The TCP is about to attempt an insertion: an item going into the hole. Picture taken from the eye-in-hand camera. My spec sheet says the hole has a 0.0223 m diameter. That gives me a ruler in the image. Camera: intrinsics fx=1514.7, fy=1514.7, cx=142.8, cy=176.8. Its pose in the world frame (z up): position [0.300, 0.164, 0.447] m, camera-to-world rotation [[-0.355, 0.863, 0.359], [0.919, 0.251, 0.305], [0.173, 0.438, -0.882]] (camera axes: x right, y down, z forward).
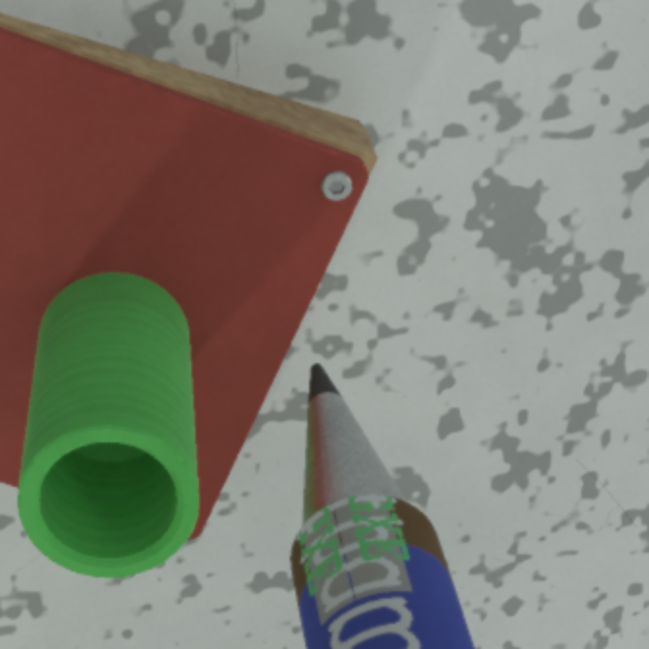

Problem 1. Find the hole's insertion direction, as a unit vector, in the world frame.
[0.00, 0.19, -0.98]

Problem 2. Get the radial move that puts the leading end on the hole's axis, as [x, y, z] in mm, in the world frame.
[39.5, -17.7, -3.3]

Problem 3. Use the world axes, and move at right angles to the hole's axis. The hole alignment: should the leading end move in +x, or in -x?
+x

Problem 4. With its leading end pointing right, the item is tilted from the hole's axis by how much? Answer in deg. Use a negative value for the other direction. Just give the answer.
-2

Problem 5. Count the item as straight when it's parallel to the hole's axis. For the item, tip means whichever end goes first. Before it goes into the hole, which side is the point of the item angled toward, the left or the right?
It's angled toward the left.

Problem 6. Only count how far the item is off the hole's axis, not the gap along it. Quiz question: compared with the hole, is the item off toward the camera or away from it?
Toward it

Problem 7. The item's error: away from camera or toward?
Toward the camera.

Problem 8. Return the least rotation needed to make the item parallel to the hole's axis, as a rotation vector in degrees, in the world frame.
[3, -2, 0]

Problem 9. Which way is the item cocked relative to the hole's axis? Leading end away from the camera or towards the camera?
Towards

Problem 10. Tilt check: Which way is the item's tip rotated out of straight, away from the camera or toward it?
The tip is rotated 3° toward the camera.

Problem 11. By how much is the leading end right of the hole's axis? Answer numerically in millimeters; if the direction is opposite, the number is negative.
33.2

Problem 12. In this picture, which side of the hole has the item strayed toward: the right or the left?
It has strayed toward the right.
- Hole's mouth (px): (108, 504)
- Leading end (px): (316, 368)
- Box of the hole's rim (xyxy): [38, 445, 177, 562]
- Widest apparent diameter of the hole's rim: 139 px
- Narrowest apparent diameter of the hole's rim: 116 px
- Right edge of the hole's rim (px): (177, 500)
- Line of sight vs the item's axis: 34 degrees
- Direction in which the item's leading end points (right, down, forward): [-0.04, -0.43, 0.90]
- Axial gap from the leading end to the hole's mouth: 9.7 mm
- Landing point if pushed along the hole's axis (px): (309, 336)
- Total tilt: 4 degrees
